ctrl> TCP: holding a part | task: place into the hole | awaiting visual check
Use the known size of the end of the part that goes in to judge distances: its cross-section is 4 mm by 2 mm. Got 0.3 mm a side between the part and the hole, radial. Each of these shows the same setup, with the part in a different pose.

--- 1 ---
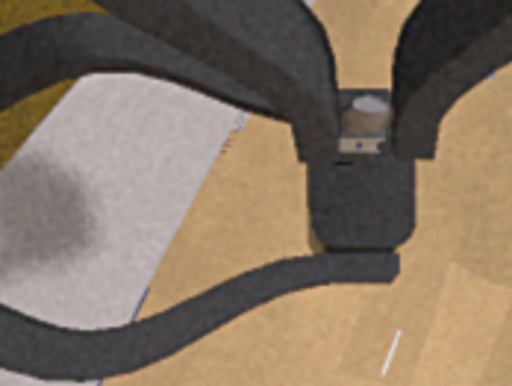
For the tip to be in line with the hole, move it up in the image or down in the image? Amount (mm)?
3.6 mm up

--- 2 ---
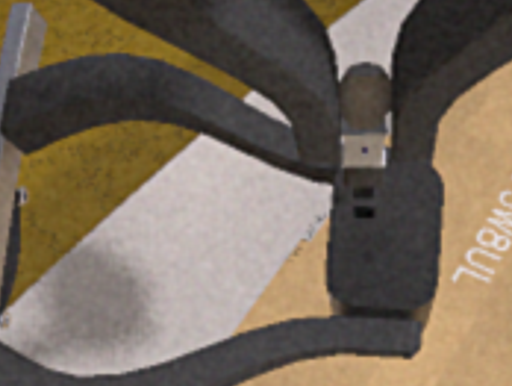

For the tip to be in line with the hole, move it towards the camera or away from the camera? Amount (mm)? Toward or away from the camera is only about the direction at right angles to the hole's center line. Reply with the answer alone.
1.1 mm towards

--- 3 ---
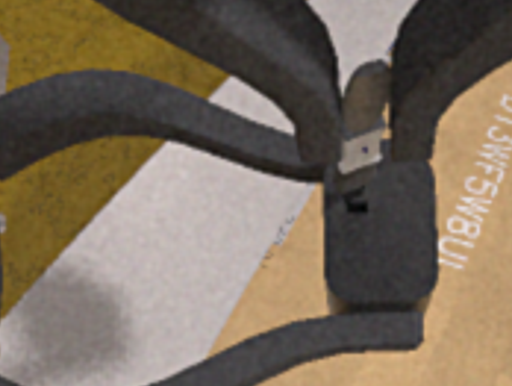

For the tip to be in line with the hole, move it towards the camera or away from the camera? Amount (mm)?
0.5 mm towards

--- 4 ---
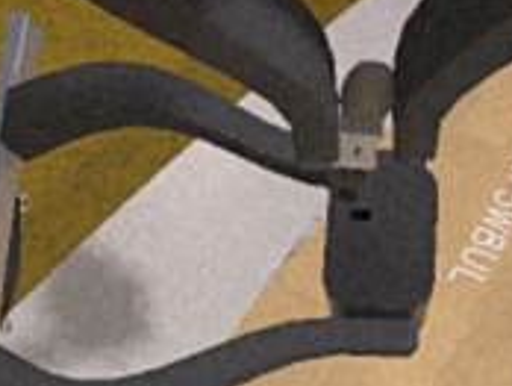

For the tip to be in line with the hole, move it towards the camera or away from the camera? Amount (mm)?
0.3 mm towards

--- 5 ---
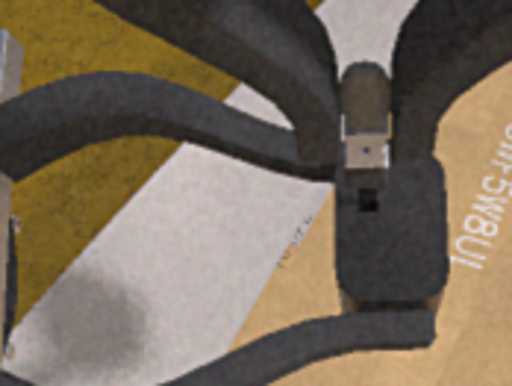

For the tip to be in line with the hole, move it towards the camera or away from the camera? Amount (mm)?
0.0 mm

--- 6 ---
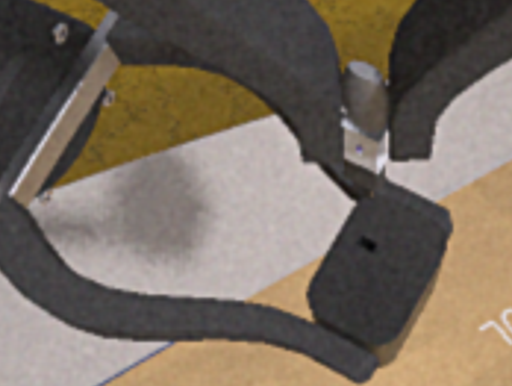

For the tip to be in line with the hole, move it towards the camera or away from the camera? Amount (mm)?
3.6 mm towards

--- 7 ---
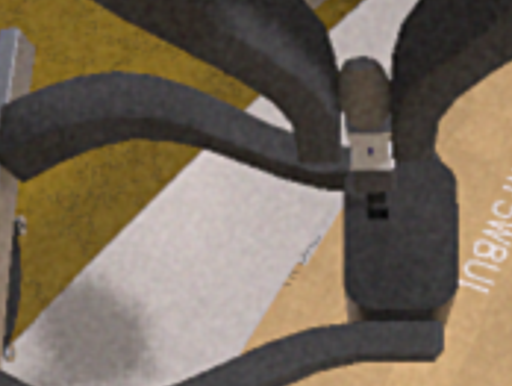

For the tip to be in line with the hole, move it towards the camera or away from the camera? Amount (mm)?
1.0 mm towards

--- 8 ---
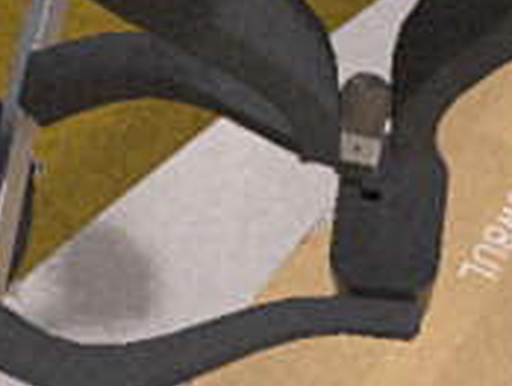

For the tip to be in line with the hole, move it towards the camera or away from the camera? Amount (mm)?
1.3 mm away
